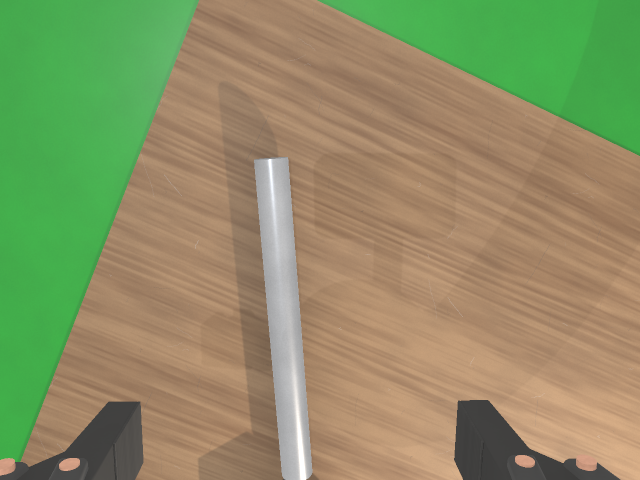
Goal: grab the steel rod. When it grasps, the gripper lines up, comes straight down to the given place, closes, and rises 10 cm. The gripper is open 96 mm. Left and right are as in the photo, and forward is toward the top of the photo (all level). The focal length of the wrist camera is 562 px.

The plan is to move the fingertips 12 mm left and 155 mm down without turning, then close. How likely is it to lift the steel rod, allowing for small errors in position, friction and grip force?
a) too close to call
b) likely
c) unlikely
c
